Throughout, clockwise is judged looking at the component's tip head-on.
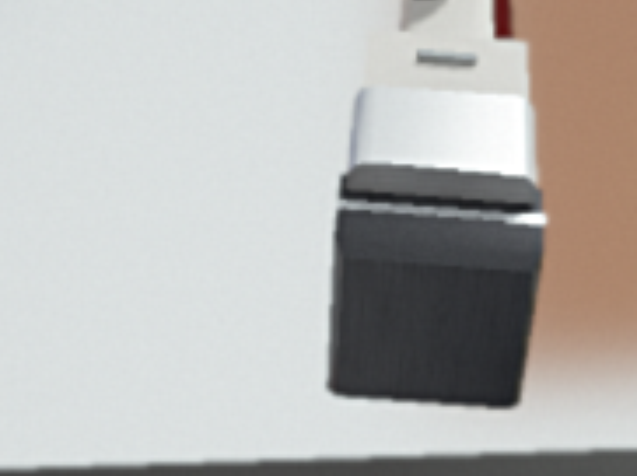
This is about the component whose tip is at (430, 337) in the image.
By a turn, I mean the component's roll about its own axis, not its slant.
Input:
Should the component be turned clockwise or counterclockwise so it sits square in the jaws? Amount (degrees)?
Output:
counterclockwise, 10 deg

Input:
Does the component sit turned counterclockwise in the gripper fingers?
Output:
no
